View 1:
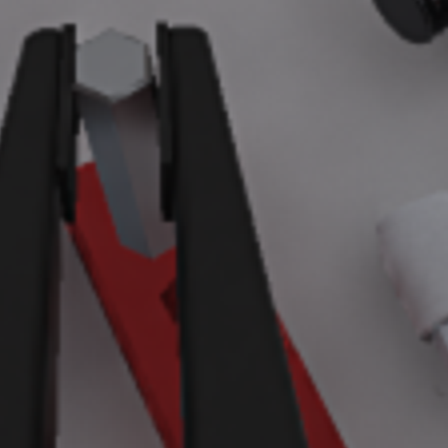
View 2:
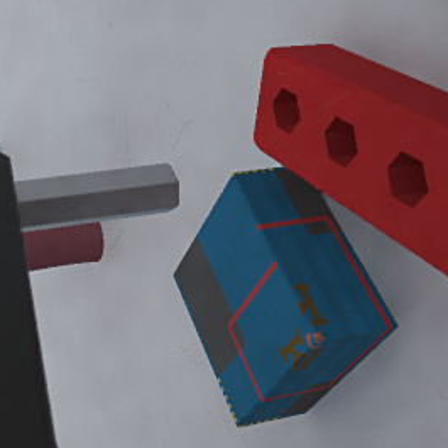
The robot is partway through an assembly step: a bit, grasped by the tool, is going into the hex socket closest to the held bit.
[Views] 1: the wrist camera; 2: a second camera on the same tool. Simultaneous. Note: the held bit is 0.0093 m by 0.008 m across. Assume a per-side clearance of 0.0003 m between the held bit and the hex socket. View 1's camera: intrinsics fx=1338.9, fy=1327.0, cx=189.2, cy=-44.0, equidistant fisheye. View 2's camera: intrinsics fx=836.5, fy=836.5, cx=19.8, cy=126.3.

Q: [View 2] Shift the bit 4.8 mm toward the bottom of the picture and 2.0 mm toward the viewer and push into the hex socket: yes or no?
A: No. That move goes the wrong way. Swing the bit's rear end 4° toward the viewer, pivoting on its tip. Twist it 22° anticlockwise, as seen from its rear end. Shift the bit 4.8 mm toward the top of the picture and 2.0 mm toward the viewer. Then slide it straight in.
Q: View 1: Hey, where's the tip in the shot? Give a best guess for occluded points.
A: [151, 228]
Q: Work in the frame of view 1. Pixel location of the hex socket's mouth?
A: [192, 298]
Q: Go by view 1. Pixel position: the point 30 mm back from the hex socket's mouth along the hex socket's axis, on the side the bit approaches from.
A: [188, 226]
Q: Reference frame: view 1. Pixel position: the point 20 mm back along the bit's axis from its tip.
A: [134, 158]
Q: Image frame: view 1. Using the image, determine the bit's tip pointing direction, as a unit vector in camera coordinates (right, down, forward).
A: [0.08, 0.58, 0.81]
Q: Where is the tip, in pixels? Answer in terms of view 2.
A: [170, 187]
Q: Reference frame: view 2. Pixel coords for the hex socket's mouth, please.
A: [340, 141]
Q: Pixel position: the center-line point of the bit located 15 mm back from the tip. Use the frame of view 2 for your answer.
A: [91, 197]
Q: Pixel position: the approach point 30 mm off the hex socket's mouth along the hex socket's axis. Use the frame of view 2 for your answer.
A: [199, 157]
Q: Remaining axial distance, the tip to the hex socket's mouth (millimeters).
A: 35.4 mm
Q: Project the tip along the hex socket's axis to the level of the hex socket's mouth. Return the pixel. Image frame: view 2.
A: [337, 167]
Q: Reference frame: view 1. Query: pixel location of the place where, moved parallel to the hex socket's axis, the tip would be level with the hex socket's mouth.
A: [162, 313]
